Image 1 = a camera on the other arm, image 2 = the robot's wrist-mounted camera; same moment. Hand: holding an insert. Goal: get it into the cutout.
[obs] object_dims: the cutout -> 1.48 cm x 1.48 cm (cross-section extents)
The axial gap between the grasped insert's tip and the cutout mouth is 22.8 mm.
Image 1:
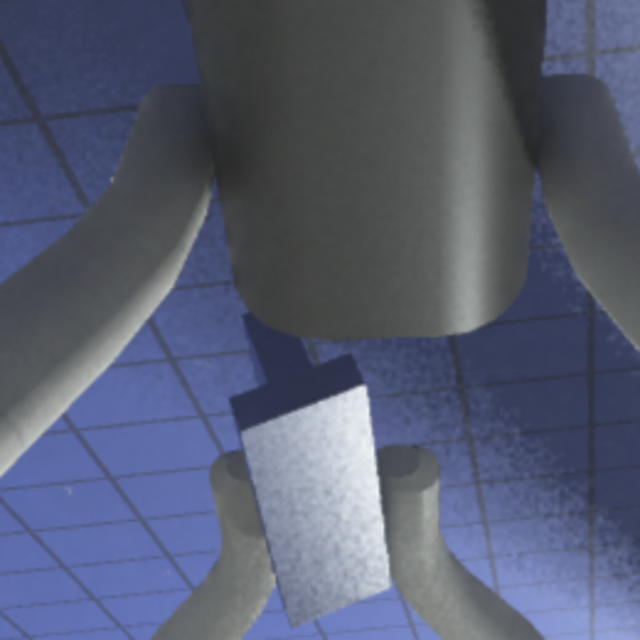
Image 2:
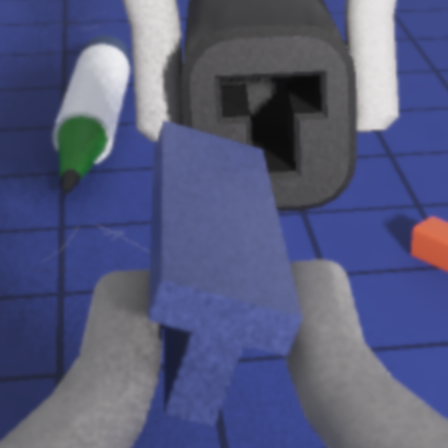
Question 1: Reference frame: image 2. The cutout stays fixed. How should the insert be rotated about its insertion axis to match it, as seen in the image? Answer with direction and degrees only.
counterclockwise 21 degrees
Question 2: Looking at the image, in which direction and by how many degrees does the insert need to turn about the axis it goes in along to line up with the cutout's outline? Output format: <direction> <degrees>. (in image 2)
counterclockwise 21
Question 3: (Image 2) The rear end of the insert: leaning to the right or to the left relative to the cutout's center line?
Right
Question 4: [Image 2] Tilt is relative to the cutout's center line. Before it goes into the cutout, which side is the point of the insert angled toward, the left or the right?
It's angled toward the left.
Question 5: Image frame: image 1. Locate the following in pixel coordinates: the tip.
(282, 356)
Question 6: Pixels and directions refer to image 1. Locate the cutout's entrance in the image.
(383, 210)
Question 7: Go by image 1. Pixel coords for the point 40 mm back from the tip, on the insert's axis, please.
(318, 534)
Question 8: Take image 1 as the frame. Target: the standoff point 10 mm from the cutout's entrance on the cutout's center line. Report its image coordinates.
(385, 276)
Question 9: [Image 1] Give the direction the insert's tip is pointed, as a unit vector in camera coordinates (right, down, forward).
[-0.04, -0.70, -0.72]
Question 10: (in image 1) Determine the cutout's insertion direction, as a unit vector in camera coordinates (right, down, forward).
[-0.01, -0.71, -0.71]
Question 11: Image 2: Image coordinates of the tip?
(197, 181)
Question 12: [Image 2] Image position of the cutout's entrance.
(272, 127)
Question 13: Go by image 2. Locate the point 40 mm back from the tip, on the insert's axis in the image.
(207, 324)
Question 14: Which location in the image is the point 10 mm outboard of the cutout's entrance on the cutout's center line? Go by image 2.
(276, 147)
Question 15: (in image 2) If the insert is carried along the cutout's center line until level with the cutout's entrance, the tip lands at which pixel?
(199, 129)
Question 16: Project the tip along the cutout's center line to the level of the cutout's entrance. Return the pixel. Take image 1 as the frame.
(263, 214)
